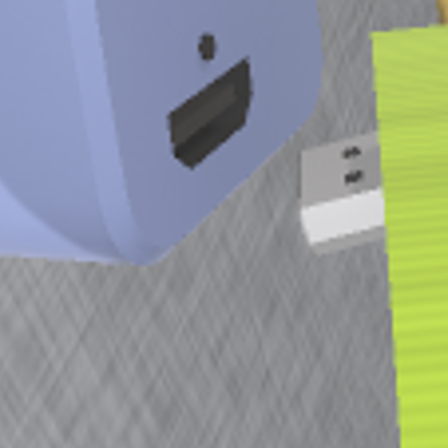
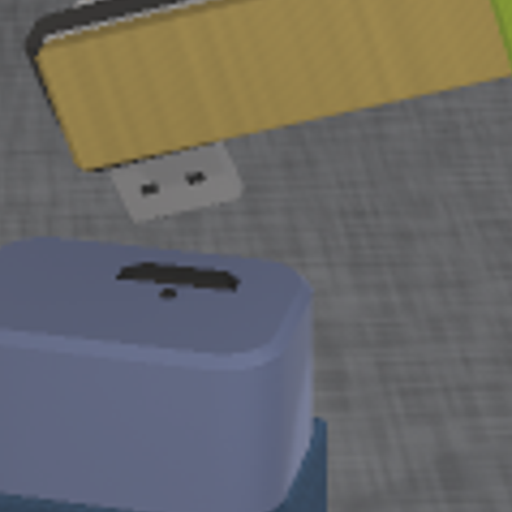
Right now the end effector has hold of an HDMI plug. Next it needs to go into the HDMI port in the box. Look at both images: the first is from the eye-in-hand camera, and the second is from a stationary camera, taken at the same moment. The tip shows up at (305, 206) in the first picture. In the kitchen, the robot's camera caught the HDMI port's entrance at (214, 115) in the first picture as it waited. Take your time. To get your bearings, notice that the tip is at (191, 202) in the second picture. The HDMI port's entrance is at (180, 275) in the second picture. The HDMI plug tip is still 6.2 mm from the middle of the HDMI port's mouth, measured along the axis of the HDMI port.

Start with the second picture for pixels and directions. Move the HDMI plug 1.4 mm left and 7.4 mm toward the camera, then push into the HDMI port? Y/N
No. Tilt the HDMI plug's tail end 23° right and 3° away from the camera, pivoting on its tip. Then make that move, and slide it straight in.
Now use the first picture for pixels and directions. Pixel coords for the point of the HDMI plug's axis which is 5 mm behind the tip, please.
(369, 189)
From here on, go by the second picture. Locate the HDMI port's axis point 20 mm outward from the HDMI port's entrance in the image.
(178, 121)
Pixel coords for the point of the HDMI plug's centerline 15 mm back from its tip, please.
(141, 99)
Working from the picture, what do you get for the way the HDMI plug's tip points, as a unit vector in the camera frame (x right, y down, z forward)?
[0.42, 0.79, 0.44]
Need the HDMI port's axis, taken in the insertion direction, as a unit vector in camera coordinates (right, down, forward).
[0.04, 0.89, 0.45]
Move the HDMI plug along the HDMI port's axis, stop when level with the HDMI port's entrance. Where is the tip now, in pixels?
(191, 248)
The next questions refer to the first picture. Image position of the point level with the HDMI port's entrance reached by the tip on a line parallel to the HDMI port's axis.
(231, 203)
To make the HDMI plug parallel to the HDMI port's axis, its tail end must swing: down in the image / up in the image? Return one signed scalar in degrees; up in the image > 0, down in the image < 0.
-16
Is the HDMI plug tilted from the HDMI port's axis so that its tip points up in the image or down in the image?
Down
